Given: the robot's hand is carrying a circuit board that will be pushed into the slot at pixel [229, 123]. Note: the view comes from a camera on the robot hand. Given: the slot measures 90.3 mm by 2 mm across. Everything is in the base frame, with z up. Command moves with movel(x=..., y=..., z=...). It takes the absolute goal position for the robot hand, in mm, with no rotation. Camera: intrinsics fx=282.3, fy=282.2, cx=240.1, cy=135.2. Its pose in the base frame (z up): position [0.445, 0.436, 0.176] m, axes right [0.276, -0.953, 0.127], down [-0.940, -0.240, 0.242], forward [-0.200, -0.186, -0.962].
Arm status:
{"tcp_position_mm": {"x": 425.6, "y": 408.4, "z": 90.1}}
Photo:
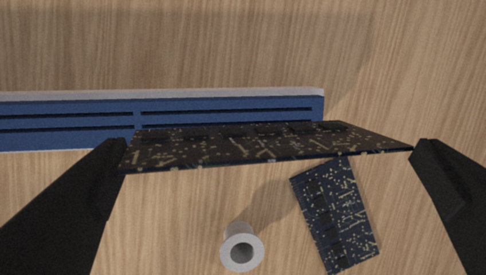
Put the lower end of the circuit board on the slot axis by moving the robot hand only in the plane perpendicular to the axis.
movel(x=419.9, y=411.4, z=90.1)
